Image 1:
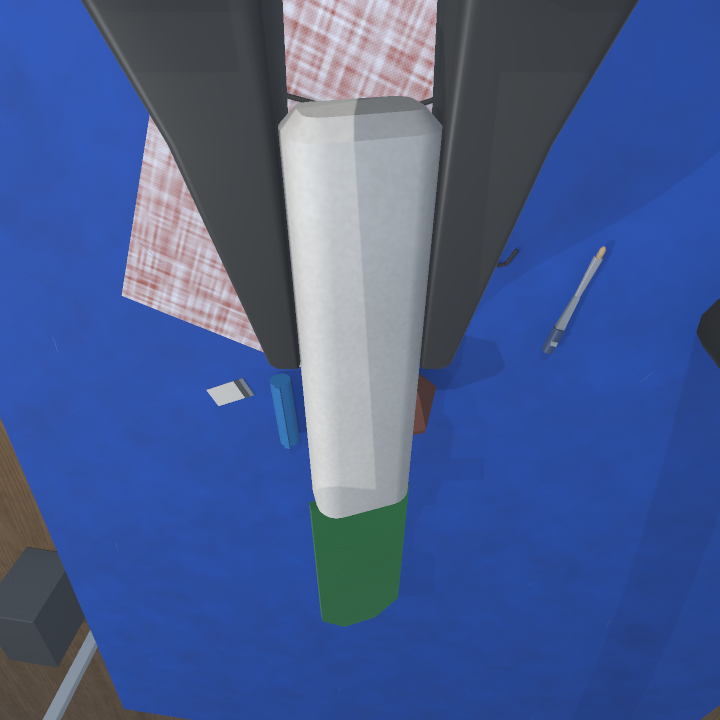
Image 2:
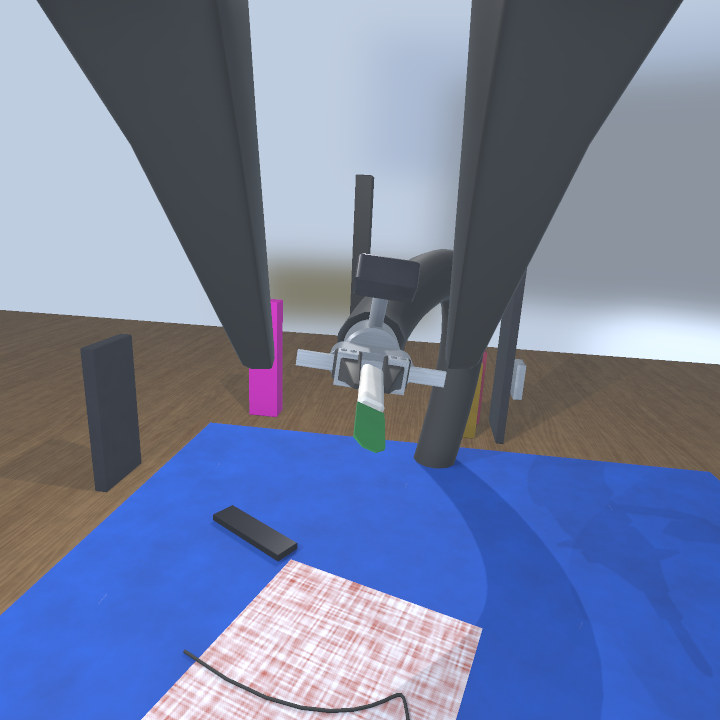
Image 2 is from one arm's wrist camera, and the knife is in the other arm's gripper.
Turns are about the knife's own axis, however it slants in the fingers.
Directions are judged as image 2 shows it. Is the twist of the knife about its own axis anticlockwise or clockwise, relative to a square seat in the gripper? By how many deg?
clockwise, 17 degrees
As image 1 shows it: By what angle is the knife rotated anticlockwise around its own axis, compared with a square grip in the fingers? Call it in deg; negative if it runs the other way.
17
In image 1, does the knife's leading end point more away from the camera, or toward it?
away
